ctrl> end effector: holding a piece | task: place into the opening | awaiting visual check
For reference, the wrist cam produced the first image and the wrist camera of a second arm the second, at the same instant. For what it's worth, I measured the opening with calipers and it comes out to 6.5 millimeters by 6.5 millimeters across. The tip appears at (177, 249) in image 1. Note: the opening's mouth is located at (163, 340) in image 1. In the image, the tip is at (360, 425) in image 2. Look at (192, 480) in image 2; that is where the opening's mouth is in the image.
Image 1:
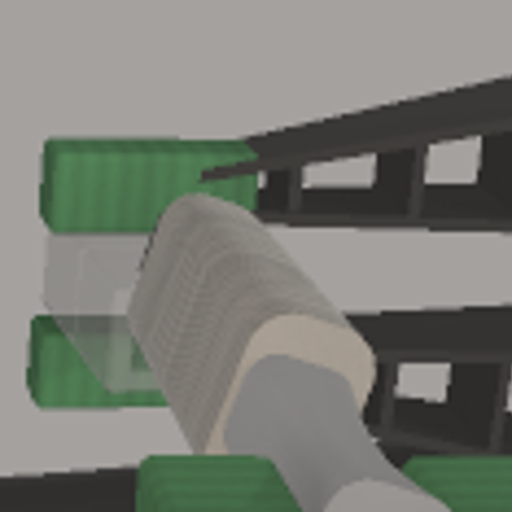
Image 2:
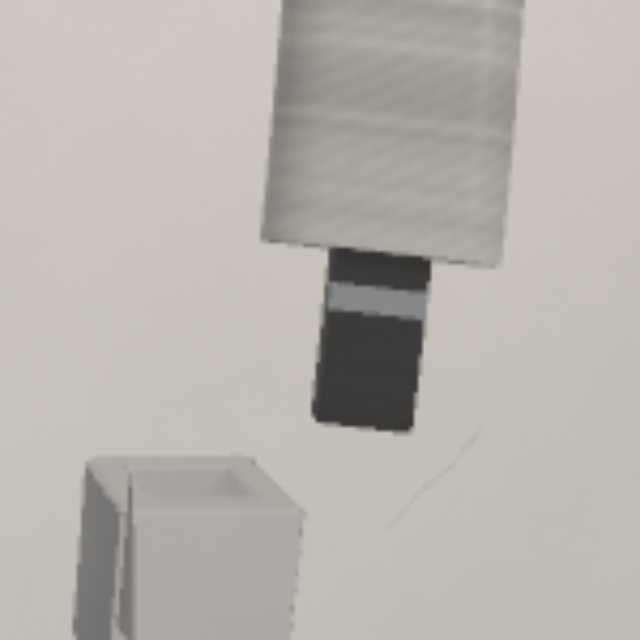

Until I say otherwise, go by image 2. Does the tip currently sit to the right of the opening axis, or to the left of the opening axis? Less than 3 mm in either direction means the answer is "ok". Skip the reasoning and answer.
Right

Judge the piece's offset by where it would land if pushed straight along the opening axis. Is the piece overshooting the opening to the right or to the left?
right

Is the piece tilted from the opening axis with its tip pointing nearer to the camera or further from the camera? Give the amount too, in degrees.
11° nearer

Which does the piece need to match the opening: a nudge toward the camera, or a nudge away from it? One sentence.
It needs a nudge toward the camera.

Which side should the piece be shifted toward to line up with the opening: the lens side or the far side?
the lens side

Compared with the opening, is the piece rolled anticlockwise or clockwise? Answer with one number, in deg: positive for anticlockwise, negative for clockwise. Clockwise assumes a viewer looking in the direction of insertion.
-17

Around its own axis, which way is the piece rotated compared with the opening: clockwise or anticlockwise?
Clockwise

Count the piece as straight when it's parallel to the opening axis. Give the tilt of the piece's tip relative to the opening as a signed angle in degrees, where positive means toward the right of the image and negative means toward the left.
-2°

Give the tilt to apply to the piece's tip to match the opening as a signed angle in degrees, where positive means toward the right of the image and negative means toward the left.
+2°
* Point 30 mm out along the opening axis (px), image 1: (267, 464)
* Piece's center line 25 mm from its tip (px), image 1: (222, 317)
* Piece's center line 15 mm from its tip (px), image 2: (385, 190)
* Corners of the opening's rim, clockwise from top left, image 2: (130, 465), (227, 465), (256, 496), (155, 497)
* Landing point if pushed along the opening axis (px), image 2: (354, 475)
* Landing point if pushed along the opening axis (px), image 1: (166, 238)

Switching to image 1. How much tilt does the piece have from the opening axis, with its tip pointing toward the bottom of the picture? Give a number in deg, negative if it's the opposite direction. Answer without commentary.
+6

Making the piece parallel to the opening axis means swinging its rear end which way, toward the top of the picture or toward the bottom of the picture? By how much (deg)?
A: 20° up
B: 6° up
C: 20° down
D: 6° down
D
